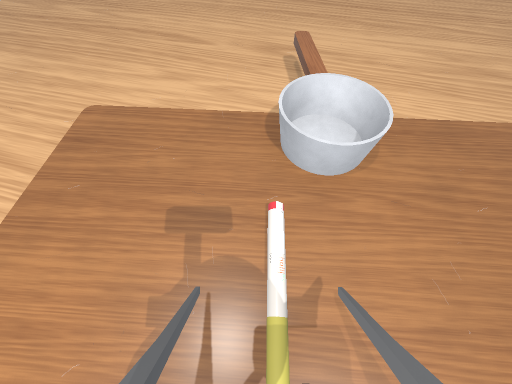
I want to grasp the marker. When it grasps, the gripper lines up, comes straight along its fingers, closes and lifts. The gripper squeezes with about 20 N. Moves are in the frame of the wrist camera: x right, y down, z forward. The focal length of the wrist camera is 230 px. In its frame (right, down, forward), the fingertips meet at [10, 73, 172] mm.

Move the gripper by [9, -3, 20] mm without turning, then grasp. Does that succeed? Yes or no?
Yes

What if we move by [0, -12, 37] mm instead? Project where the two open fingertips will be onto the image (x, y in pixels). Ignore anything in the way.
[209, 259] and [323, 260]

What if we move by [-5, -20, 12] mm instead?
[197, 258] and [327, 259]

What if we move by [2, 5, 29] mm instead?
[210, 281] and [328, 282]

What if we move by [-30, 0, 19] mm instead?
[169, 279] and [293, 280]
